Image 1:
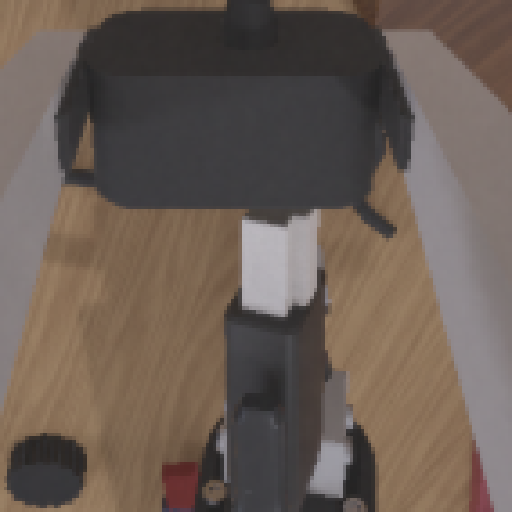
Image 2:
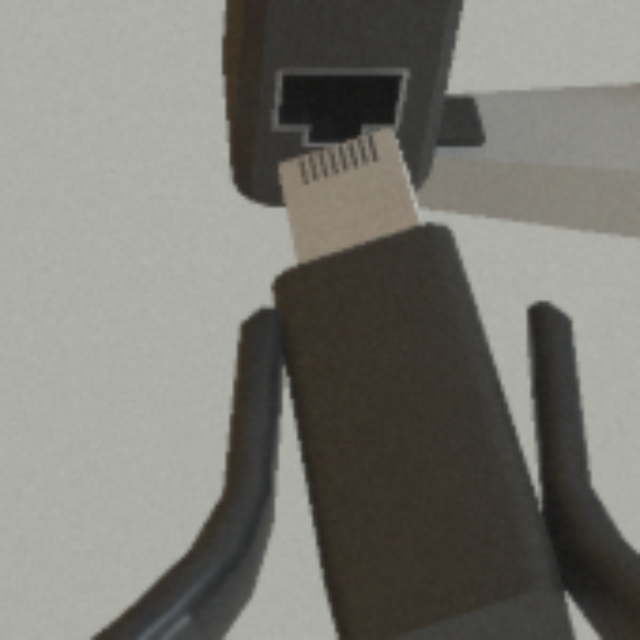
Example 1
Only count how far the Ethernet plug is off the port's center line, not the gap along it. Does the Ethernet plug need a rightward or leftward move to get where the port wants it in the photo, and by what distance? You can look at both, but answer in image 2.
Rightward, 1 mm
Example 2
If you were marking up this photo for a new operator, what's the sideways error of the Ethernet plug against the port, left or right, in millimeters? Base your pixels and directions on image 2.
Left, 1 mm
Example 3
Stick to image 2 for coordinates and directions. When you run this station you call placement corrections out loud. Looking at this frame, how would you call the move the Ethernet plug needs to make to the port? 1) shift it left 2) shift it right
2
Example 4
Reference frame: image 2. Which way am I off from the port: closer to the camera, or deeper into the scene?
Deeper into the scene.
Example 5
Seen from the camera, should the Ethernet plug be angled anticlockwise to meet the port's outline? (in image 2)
No
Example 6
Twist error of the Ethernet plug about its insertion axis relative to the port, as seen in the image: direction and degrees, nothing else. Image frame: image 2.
counterclockwise 21°
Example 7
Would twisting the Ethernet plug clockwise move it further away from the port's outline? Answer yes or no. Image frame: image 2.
No
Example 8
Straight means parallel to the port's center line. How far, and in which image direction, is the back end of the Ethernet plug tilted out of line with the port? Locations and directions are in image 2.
3° to the right
